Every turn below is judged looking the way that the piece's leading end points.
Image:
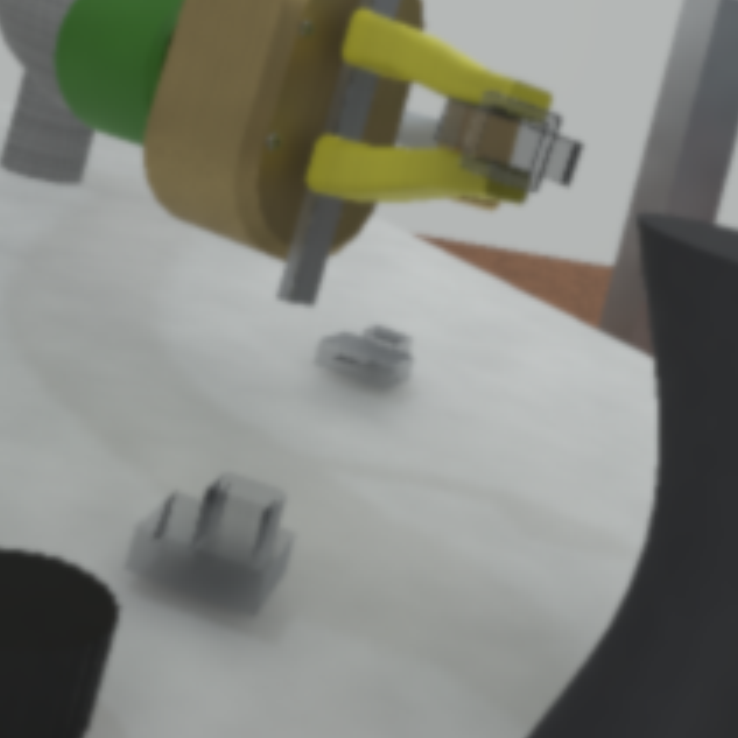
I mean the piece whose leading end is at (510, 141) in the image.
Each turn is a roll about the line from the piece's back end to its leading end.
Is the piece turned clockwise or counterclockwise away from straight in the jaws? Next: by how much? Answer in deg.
4° counterclockwise
